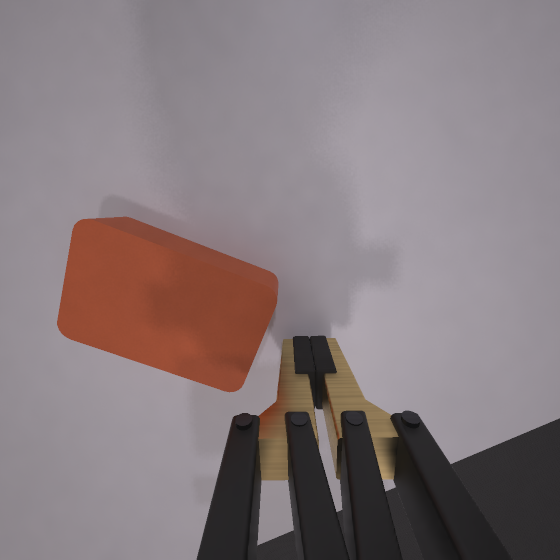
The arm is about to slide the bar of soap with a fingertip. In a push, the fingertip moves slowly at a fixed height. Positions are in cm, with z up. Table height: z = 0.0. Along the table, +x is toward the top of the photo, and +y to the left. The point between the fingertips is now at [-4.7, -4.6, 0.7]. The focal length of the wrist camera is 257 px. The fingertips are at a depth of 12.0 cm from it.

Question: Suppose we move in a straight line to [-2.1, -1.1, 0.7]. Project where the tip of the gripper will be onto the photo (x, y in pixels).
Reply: [232, 299]

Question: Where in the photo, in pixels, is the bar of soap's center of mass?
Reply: [176, 303]

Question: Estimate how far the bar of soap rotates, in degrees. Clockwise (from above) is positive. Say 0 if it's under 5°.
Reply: -14
